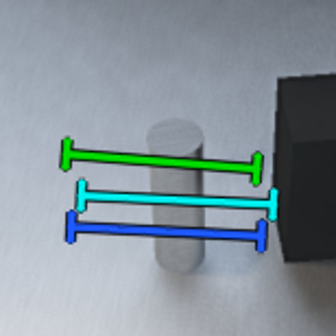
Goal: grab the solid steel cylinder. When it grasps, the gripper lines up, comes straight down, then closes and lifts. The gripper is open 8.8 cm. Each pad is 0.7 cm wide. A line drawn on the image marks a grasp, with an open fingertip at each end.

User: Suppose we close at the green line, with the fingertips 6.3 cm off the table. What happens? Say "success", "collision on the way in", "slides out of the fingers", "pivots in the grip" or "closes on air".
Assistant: success
